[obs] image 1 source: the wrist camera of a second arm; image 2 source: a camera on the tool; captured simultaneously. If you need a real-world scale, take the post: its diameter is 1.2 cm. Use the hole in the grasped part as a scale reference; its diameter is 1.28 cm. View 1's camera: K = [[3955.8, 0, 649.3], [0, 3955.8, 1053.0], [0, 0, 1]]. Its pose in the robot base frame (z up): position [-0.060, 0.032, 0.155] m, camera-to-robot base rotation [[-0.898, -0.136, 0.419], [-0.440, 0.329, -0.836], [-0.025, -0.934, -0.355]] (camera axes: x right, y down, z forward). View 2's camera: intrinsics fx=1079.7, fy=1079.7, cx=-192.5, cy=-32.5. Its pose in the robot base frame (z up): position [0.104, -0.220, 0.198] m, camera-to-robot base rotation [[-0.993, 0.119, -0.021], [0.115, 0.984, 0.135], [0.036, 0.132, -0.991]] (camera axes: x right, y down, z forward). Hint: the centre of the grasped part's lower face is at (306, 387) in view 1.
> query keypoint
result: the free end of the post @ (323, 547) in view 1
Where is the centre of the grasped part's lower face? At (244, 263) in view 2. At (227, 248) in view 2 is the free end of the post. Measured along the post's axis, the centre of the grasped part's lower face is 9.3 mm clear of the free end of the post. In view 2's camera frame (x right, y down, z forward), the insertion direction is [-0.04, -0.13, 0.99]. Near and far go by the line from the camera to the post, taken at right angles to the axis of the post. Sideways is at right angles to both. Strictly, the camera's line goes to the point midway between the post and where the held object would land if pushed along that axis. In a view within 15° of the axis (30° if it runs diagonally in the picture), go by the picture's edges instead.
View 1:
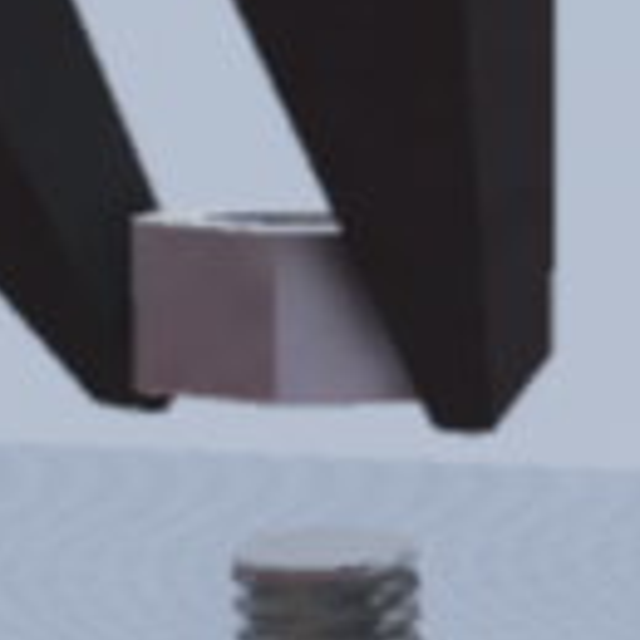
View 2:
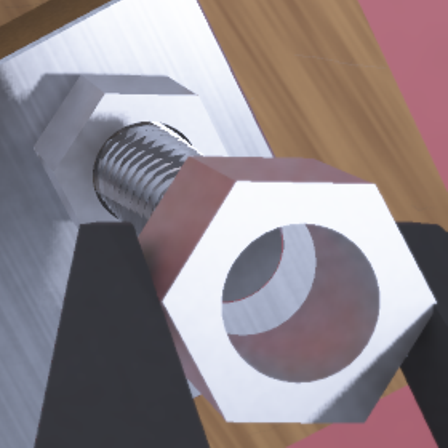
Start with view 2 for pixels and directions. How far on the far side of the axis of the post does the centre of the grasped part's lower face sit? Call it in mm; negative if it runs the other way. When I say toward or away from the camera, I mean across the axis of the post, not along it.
-3.5

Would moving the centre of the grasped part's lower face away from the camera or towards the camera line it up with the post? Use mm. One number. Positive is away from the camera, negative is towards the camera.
3.5

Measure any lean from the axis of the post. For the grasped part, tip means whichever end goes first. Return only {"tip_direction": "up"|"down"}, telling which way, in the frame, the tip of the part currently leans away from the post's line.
{"tip_direction": "down"}

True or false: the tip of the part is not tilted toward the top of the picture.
True
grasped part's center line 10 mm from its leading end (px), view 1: (307, 222)
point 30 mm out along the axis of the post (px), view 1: (296, 50)
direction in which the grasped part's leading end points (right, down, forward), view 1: [-0.03, 0.96, 0.27]
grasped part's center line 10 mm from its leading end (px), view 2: (299, 302)
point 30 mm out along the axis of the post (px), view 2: (407, 415)
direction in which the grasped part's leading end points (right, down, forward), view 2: [-0.03, -0.03, 1.00]
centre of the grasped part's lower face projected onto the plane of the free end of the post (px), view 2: (203, 225)
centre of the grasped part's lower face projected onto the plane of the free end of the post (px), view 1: (315, 534)
